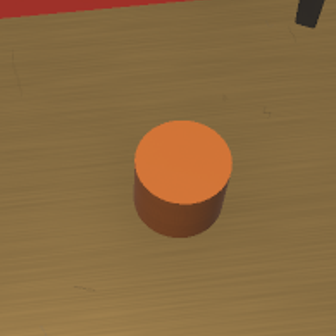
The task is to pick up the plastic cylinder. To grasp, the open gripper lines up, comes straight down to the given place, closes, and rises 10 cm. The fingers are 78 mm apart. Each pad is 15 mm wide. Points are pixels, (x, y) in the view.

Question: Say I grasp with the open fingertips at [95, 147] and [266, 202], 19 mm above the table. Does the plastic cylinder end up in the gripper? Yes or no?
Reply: Yes
